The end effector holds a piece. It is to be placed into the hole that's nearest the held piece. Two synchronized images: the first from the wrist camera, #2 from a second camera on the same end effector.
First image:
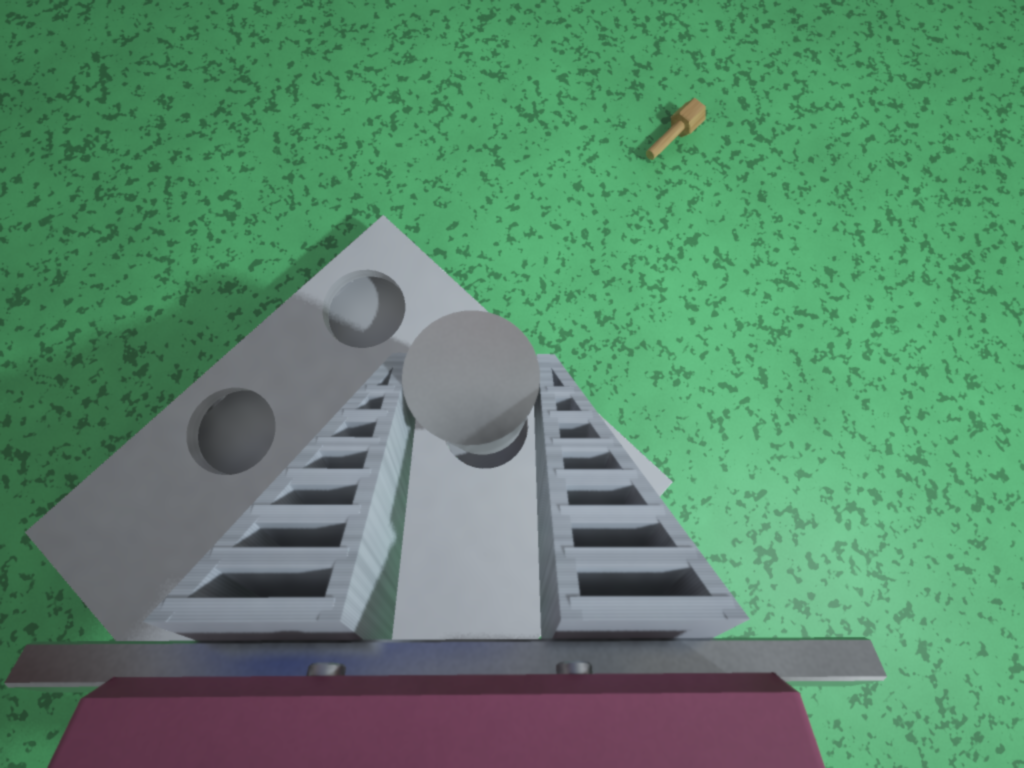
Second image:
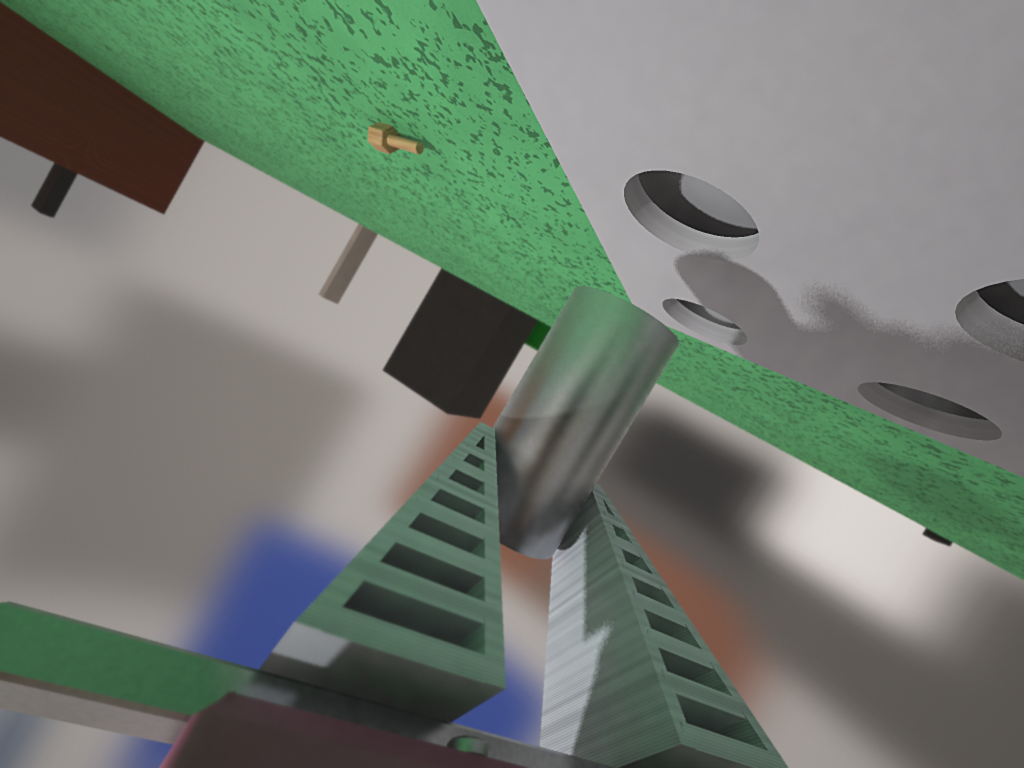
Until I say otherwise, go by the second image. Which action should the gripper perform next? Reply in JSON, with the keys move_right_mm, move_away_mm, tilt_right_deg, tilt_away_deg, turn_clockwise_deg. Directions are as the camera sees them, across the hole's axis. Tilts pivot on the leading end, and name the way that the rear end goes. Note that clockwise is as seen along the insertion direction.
{"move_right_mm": 0.8, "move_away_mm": -1.8, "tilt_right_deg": 0, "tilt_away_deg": 0, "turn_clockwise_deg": 0}
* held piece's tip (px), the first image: (482, 411)
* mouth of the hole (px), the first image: (485, 425)
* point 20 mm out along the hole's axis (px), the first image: (483, 419)
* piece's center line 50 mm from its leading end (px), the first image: (474, 385)
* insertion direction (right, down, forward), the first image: [-0.02, 0.19, 0.98]
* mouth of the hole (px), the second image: (686, 219)
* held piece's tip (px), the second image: (624, 317)
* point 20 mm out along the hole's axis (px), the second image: (646, 288)
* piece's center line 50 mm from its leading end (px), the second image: (527, 482)
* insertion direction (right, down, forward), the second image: [0.51, -0.86, -0.03]
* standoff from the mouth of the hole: 28.7 mm
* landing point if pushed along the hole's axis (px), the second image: (682, 221)
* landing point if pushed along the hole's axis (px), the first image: (485, 420)
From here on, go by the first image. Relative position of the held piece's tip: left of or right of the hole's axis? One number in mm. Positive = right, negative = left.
0.0
